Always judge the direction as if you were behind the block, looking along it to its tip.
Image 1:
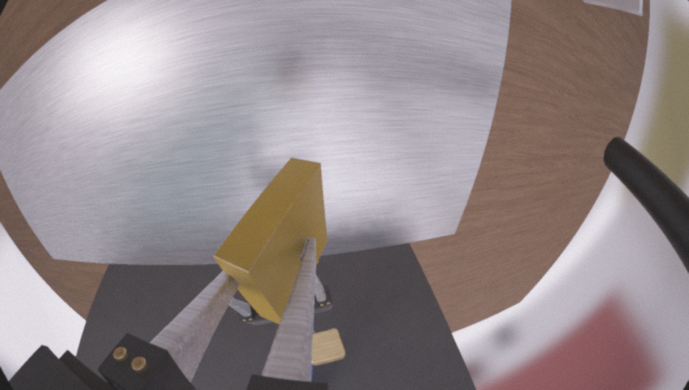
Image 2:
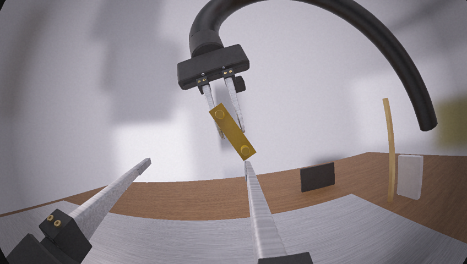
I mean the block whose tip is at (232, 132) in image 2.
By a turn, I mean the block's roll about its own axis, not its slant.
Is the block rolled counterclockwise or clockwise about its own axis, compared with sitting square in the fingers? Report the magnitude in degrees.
Clockwise, 17.5°

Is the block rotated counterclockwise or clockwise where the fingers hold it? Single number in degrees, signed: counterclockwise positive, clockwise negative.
-17.5
